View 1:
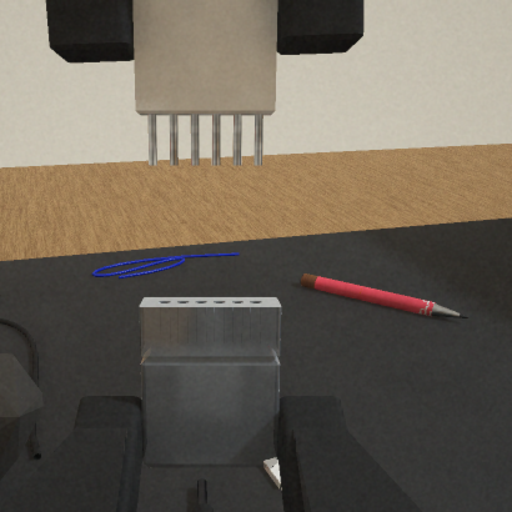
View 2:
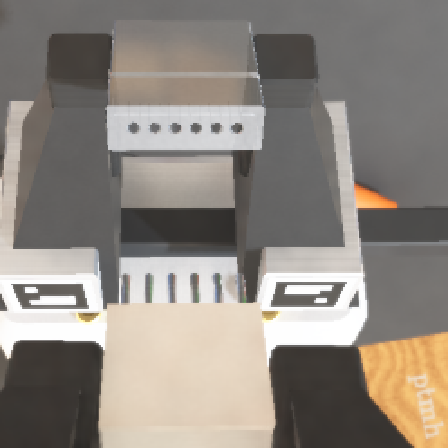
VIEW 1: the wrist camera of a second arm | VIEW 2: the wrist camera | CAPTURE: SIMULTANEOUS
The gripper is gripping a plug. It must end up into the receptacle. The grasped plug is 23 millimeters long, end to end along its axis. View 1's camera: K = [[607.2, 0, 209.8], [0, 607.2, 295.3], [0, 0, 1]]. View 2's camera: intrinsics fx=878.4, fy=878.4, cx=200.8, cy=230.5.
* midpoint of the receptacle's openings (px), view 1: (210, 301)
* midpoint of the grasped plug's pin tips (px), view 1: (205, 165)
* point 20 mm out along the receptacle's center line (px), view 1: (210, 154)
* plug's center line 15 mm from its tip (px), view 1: (205, 32)
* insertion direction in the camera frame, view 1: [0.00, 0.98, 0.20]
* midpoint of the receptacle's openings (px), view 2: (185, 128)
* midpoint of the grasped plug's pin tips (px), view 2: (182, 276)
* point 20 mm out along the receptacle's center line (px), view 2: (189, 232)
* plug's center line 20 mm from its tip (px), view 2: (186, 419)
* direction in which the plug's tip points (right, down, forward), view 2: [-0.03, -0.64, 0.77]
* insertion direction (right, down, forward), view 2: [-0.03, -0.64, 0.77]
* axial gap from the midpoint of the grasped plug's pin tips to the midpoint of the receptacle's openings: 18.6 mm
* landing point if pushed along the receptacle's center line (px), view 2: (180, 178)
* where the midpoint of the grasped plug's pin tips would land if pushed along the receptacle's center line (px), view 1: (205, 314)

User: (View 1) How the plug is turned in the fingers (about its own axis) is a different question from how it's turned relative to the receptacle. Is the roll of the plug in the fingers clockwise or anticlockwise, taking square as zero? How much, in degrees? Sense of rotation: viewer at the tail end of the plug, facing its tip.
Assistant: 0.0 deg

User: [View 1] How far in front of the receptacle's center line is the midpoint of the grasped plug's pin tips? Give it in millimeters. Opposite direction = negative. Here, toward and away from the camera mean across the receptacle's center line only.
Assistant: 7.6

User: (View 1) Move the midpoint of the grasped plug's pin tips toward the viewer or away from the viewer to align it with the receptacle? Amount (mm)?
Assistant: away, 7.6 mm

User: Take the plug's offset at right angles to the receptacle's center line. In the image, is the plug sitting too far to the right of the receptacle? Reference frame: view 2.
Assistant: No

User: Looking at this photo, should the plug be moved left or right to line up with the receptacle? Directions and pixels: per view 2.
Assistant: It should be moved right.

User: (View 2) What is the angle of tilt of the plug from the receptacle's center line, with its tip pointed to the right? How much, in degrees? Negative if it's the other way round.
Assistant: 0.0

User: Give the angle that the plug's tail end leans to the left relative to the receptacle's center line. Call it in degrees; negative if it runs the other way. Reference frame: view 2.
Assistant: 0.0
